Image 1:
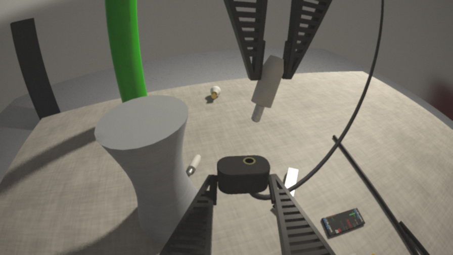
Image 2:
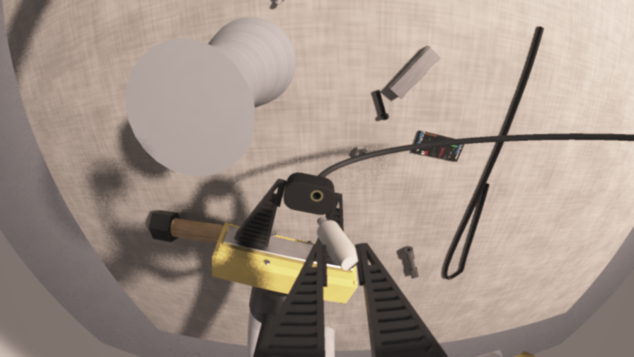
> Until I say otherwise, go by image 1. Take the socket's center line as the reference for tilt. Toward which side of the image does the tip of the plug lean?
Left

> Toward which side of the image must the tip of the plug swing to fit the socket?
Right

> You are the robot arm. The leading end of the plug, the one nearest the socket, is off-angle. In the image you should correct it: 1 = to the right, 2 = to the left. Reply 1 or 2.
1

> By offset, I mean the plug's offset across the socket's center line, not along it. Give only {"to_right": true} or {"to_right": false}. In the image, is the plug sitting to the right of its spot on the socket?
{"to_right": true}

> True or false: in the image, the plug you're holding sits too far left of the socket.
False

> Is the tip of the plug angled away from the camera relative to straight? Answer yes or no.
no

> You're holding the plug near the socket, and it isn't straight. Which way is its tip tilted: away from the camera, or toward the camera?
toward

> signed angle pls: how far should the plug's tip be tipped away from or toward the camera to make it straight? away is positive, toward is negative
+8.5°
